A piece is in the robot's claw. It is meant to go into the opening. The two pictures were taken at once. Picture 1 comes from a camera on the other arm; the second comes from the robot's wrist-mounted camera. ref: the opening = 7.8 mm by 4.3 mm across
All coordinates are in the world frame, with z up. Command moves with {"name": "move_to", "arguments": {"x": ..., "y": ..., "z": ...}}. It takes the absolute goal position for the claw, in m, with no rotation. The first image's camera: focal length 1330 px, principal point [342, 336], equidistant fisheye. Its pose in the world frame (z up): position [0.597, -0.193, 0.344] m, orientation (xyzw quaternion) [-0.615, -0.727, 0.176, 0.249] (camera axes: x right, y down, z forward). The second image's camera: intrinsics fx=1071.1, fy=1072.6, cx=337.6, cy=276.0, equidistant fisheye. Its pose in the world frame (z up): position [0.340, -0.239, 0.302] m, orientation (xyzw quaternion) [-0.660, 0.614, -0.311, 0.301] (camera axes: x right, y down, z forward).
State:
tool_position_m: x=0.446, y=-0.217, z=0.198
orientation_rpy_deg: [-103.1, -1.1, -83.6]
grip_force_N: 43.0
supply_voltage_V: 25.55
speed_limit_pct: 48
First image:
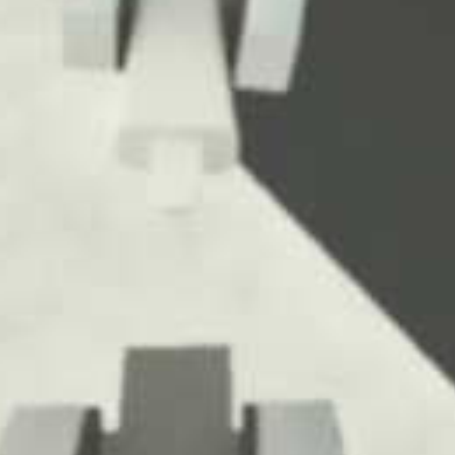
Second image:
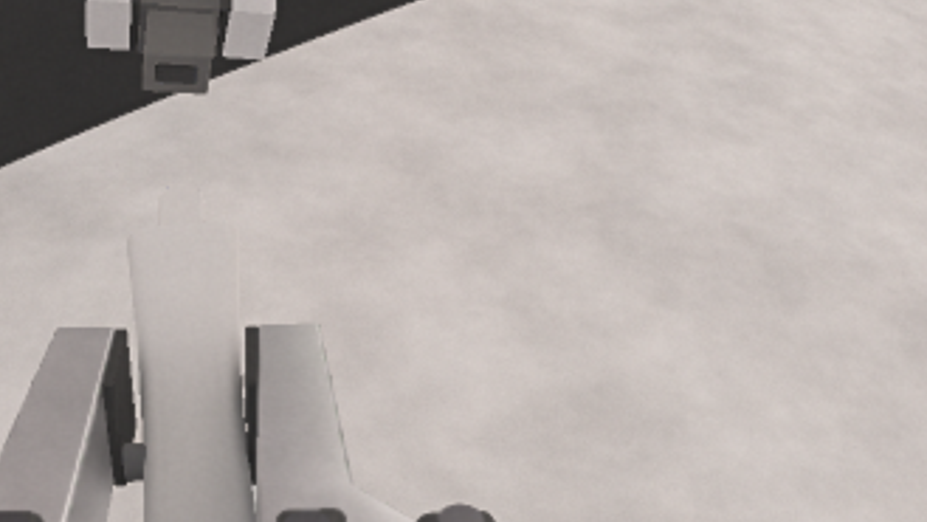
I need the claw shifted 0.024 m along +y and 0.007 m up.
{"name": "move_to", "arguments": {"x": 0.446, "y": -0.193, "z": 0.205}}
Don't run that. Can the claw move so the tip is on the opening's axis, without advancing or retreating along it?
{"name": "move_to", "arguments": {"x": 0.446, "y": -0.216, "z": 0.199}}
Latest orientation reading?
[-103.1, -1.1, -83.6]
